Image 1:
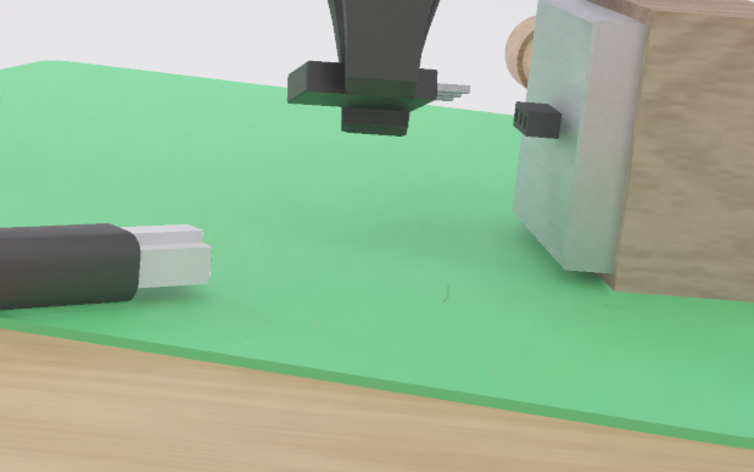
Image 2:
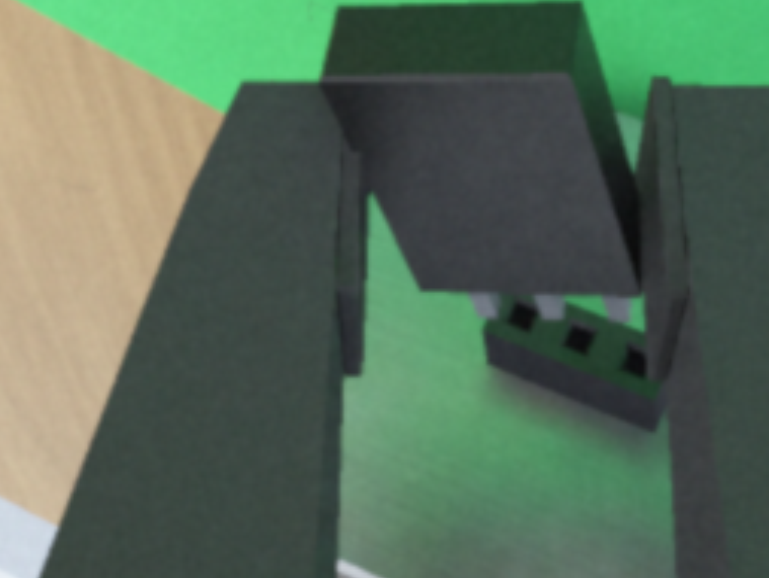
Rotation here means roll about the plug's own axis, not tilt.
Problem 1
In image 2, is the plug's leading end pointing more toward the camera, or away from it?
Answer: Away
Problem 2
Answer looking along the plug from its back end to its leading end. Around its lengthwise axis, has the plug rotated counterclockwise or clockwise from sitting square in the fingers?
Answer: Clockwise
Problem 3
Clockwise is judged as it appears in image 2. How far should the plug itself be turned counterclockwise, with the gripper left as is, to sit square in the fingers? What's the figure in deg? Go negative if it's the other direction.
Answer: +9
